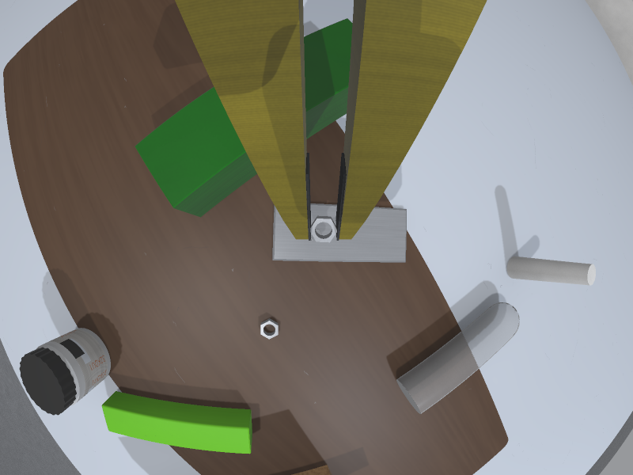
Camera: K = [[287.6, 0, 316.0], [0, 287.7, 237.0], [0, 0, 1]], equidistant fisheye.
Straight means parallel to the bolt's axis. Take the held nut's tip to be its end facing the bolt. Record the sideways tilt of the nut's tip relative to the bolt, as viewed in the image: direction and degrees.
Right, 9°
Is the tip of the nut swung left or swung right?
It's swung right.
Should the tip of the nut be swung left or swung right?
It should be swung left.
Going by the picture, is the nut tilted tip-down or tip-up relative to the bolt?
tip-up
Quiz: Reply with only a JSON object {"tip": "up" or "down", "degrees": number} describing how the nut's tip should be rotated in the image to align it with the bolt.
{"tip": "down", "degrees": 17}
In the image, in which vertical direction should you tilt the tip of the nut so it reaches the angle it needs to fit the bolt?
Down
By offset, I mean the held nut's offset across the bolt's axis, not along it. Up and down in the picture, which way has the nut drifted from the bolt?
Up
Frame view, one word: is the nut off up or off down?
up
